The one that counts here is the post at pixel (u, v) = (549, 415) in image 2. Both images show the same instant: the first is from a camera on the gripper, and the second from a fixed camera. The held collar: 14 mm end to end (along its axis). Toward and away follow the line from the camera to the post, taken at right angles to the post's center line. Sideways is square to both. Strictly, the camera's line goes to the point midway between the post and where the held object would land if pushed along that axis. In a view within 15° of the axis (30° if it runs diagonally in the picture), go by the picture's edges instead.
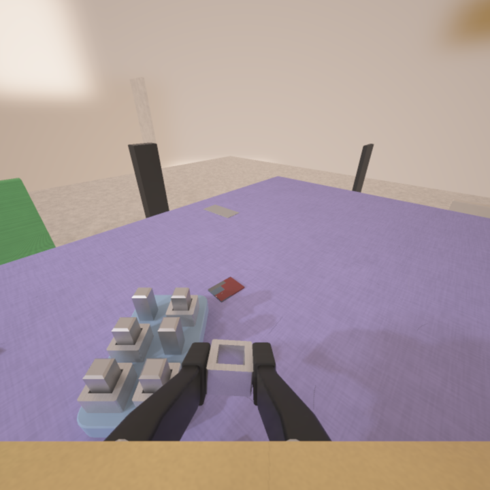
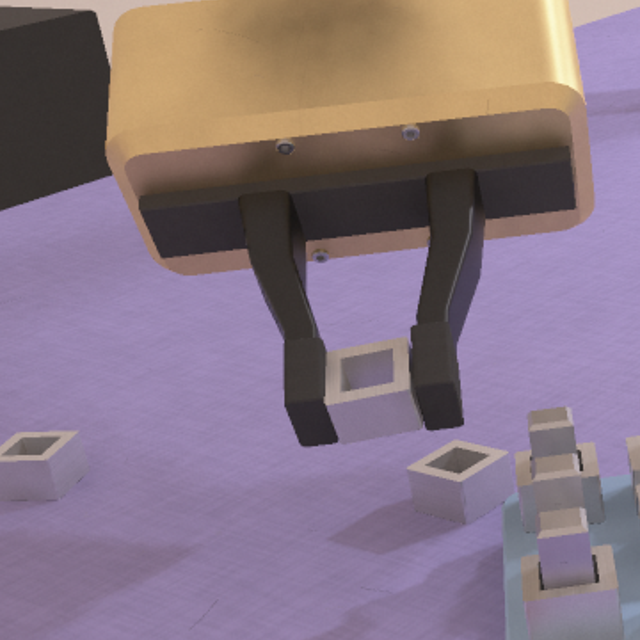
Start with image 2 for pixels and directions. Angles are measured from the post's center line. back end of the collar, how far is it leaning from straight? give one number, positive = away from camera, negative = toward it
-18°
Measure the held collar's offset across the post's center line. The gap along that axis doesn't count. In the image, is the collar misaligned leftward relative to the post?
Yes
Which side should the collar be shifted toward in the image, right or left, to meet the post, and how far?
Right, 43.1 mm
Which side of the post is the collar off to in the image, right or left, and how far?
Left, 43.1 mm
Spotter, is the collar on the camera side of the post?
No
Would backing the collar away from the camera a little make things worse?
Yes
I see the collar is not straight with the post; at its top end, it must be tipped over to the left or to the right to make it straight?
It must be tipped to the right.
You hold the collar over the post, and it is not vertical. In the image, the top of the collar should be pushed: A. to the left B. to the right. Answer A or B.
B
